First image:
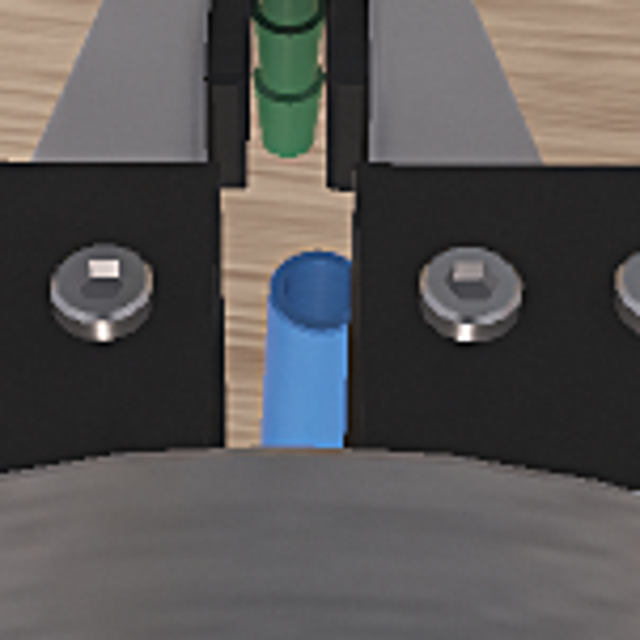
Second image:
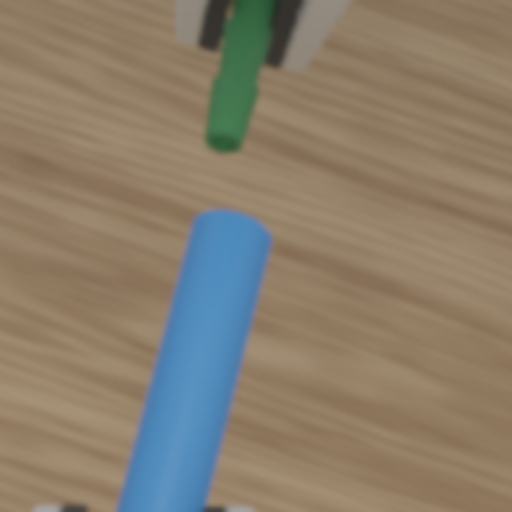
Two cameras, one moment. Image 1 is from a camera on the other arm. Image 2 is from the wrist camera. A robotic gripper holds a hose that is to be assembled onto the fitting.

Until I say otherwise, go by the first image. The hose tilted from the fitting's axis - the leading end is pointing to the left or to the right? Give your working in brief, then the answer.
Leading end at (320, 289)
20 mm back along its center line: (308, 429)
If it were straight, that would be at (316, 427)
The difference has a component of 8.2 px to the left
At about 11.3 px/mm, that's 8.2 / 11.3 = 0.7 mm
Its rear end leans asin(0.7 / 20) = 2° that way, so its leading end points to the right
Answer: Right

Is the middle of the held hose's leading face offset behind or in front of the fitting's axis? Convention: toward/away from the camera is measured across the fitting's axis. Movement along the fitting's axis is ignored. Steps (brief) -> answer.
The first image: leading end at (320, 289), fitting at (288, 137)
The second image: leading end at (232, 230), fitting at (223, 143)
Let g be the gap along the axis, d the offset away from the first image's camera, and s the offset to the right in the first image
s ≈ 2.7 mm
In the first image it looks 12.1 mm out along the axis: 0.66 g - 0.75 d + 0.01 s = 12.1
In the second image it looks 8.0 mm out along the axis: 0.86 g + 0.51 d + 0.02 s = 8.0
Solving: g = 12.3 mm, d = -5.2 mm
Answer: In front

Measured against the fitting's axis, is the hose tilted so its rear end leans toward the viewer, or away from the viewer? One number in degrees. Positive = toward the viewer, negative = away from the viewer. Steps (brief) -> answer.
Leading end at (320, 289)
20 mm back along its center line: (308, 429)
If it were straight, that would be at (316, 427)
The difference has a component of 2.6 px toward the viewer
At about 10.01 px/mm, that's 2.6 / 10.01 = 0.3 mm
Its rear end leans asin(0.3 / 20) = 1° that way, so its leading end points away from the viewer
Answer: +1

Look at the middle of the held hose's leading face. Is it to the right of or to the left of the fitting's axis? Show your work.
Leading end at (320, 289), fitting at (288, 137)
Gap along the axis ≈ 12.4 mm
Pushed straight on, it lands at (322, 190)
Its miss has a component of 35.2 px to the right
Scale that way ≈ 12.93 px/mm
Offset = 35.2 / 12.93 = 2.7 mm
Answer: Right
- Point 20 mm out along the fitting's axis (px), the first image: (287, 292)
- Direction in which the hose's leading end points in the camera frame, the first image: [0.05, -0.75, -0.66]
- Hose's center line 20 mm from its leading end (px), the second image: (186, 410)
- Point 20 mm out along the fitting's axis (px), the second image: (185, 312)
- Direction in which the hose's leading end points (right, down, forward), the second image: [0.24, -0.94, 0.23]
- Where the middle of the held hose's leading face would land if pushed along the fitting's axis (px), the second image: (255, 123)

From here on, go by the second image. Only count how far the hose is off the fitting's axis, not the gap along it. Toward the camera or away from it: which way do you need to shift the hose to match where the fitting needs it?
Away

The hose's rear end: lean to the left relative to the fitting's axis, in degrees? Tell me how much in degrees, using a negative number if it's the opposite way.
+2

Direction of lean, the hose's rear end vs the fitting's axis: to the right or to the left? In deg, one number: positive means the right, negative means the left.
-2
